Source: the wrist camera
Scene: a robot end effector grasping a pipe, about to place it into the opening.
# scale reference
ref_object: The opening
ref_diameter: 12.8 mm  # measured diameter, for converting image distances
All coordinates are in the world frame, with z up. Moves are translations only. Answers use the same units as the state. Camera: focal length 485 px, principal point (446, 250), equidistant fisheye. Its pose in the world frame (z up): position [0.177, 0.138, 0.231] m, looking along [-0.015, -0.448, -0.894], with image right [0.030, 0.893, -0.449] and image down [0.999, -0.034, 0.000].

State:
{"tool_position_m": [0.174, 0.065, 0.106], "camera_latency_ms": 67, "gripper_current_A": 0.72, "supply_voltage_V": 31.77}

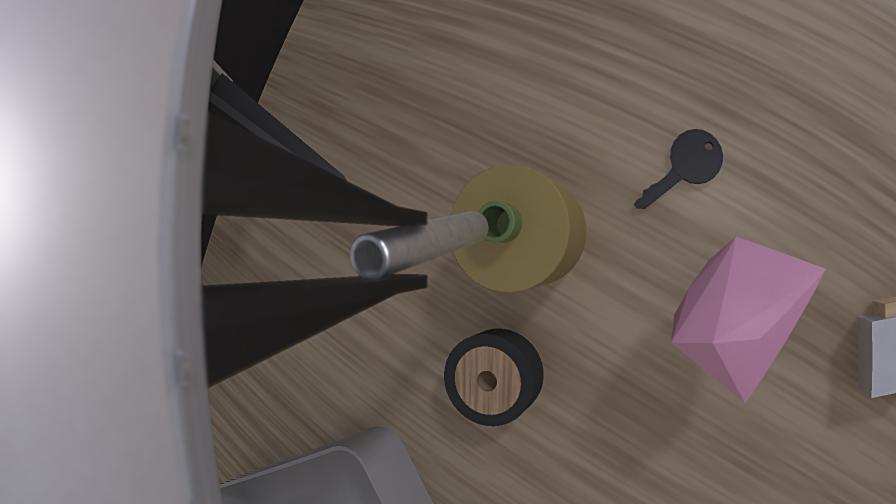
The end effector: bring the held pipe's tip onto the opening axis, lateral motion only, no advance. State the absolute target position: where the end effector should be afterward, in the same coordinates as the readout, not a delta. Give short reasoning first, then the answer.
Now at [0.174, 0.065, 0.106]
Move by [-0.003, 0.004, 0.000]
x: 0.174 - 0.003 = 0.171
y: 0.065 + 0.004 = 0.069
z: 0.106 + 0.000 = 0.106
Answer: [0.171, 0.069, 0.106]

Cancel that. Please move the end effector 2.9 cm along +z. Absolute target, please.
[0.174, 0.065, 0.135]
